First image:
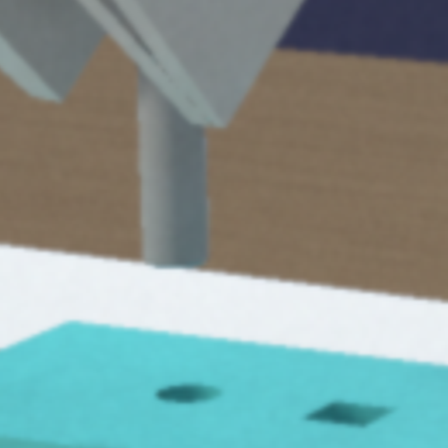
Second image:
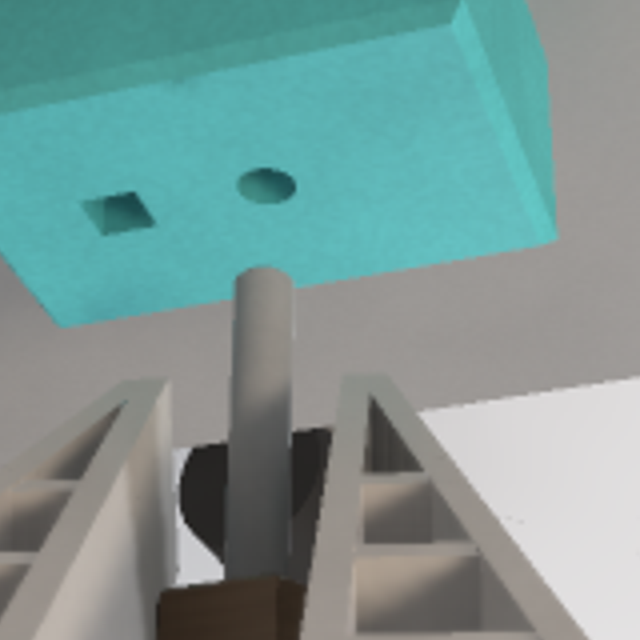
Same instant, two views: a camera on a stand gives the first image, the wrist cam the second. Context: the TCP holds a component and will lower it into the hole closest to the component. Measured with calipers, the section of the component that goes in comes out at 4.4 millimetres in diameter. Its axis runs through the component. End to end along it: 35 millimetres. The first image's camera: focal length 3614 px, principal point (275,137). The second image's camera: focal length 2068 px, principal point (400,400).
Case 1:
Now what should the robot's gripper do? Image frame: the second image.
Move the component 1 mm further from the camera. Then slide it straight in.
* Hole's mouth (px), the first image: (188,393)
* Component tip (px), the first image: (176,263)
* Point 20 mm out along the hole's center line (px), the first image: (180,103)
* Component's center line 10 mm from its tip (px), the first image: (171,117)
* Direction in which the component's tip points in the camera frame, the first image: [0.02, 0.98, 0.19]
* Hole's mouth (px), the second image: (266,186)
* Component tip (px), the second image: (264,280)
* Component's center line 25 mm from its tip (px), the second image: (256,582)
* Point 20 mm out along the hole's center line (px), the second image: (260,409)
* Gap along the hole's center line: 9 mm
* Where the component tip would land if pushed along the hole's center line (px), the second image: (267,181)
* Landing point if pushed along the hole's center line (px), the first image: (180,395)
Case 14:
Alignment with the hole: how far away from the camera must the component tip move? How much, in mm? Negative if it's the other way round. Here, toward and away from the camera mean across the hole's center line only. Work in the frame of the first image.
0
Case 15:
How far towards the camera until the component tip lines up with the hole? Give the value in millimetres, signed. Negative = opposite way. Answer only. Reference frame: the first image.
0
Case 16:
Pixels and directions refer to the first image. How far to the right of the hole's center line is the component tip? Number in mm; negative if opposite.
-1
